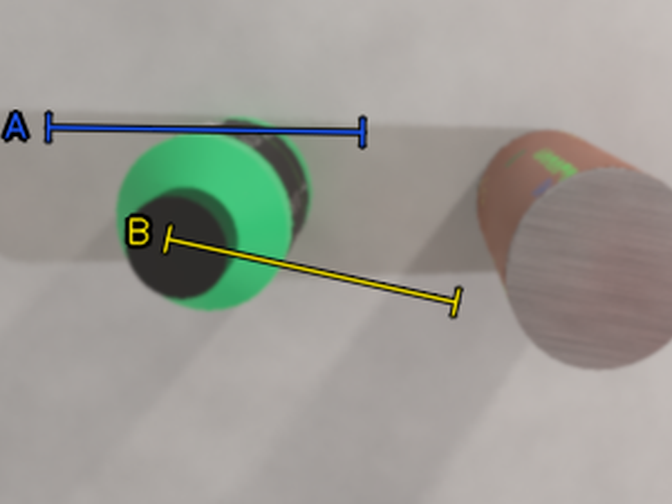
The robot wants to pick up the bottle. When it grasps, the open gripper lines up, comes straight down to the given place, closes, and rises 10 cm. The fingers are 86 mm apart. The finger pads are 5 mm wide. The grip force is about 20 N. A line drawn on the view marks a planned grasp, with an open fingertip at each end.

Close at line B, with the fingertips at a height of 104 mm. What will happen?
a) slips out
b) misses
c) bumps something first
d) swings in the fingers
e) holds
c
